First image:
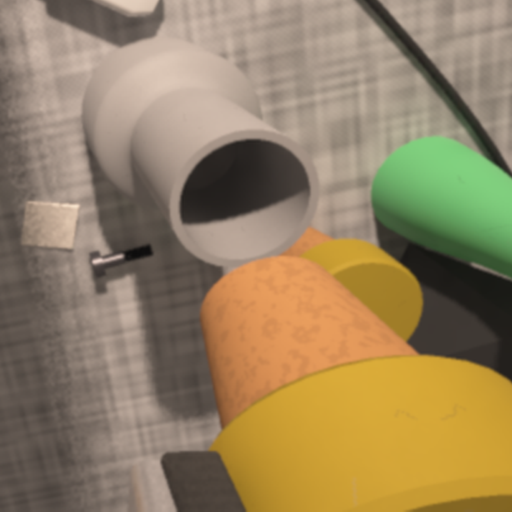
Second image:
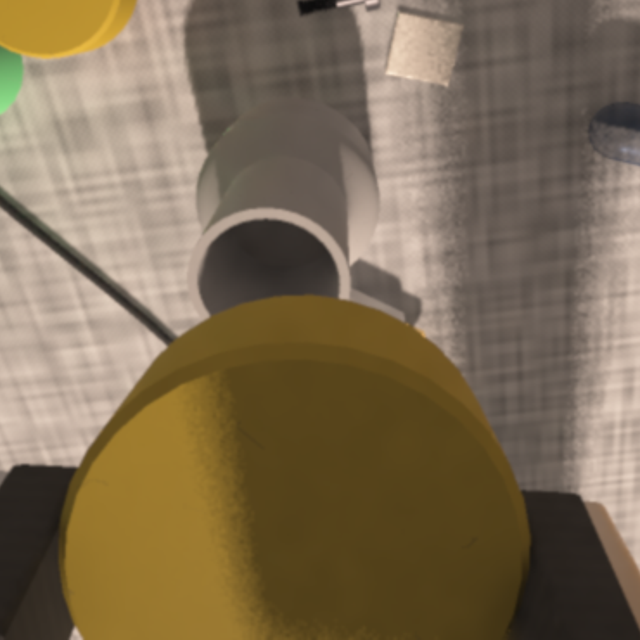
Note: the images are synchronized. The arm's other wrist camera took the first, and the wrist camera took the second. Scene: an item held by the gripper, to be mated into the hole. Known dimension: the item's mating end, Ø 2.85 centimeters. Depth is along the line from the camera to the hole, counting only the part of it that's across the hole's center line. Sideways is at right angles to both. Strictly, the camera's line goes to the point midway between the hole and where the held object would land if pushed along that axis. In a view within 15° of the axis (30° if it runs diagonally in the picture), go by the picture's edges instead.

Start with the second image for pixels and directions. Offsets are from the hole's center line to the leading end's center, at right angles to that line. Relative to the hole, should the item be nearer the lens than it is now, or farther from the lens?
Farther
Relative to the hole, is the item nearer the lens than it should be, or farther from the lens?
Nearer
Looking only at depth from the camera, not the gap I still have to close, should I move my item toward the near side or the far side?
Toward the far side.
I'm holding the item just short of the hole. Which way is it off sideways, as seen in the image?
Right.
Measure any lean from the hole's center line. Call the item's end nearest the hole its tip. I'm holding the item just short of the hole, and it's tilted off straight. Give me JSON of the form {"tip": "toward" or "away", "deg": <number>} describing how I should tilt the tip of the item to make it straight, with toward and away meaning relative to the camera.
{"tip": "toward", "deg": 11}
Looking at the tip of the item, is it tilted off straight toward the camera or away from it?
Away
